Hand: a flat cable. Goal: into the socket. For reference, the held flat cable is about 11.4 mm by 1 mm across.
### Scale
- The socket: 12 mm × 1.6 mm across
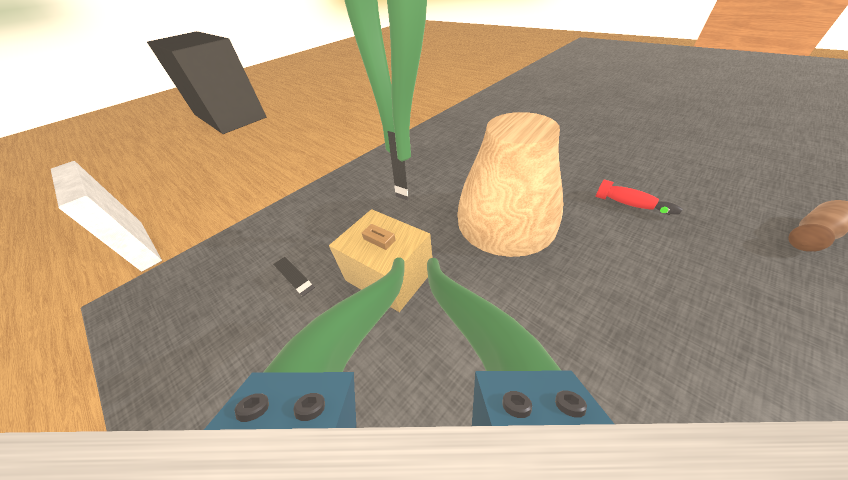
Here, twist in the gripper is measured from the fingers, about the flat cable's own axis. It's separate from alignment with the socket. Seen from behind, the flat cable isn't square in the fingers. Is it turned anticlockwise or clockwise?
anticlockwise
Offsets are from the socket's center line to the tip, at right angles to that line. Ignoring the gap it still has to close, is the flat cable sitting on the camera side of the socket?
No
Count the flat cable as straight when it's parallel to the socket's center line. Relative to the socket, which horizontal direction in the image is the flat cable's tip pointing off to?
Left
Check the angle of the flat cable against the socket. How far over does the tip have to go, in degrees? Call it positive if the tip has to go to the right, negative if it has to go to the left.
+3°
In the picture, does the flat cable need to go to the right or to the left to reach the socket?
It needs to go to the left.
